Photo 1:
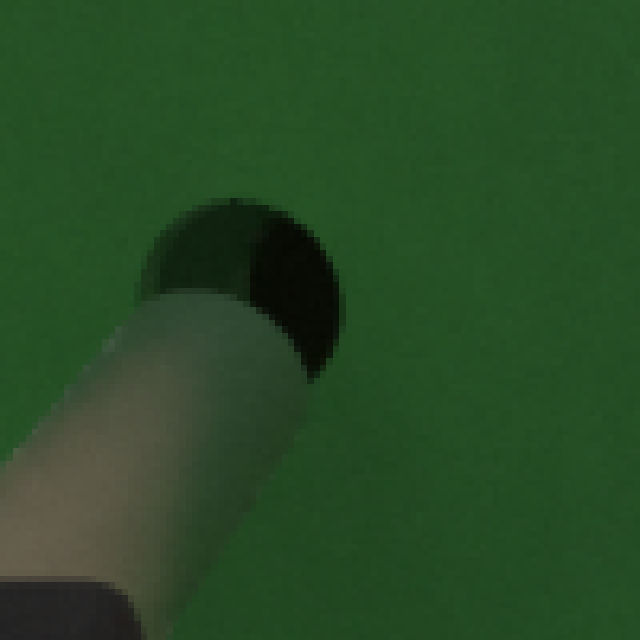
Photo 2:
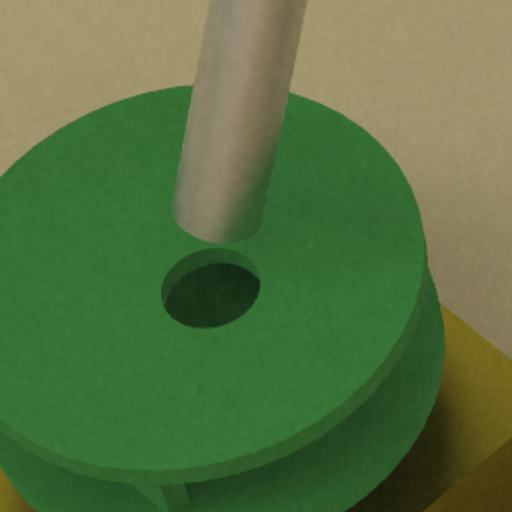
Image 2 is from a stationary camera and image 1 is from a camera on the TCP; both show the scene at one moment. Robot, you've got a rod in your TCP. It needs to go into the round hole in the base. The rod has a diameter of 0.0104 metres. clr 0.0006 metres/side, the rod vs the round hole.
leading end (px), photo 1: (211, 381)
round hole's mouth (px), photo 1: (240, 304)
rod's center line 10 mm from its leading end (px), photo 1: (148, 466)
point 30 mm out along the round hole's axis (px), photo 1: (13, 323)
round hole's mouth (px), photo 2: (210, 287)
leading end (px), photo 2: (217, 213)
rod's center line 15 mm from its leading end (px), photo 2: (237, 109)
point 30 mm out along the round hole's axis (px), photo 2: (160, 119)
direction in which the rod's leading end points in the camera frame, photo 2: [-0.17, 0.74, 0.65]
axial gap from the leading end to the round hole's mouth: 9 mm
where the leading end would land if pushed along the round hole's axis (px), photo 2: (231, 263)
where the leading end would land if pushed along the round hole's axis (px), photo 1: (269, 371)
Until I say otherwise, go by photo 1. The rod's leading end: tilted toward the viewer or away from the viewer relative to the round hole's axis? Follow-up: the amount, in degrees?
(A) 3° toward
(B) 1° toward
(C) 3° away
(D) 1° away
A
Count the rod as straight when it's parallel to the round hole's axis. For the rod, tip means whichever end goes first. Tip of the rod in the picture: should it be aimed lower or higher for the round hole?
lower
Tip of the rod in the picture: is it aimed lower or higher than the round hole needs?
higher
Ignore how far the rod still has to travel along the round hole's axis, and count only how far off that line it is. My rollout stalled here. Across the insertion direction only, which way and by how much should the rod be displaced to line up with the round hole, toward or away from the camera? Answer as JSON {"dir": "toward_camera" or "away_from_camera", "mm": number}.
{"dir": "away_from_camera", "mm": 1}
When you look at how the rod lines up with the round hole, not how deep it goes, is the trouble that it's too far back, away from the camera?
No
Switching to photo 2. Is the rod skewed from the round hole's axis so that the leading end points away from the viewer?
no
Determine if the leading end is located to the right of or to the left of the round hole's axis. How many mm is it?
right, 3 mm
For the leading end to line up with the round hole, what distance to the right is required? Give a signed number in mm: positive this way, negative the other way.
-3
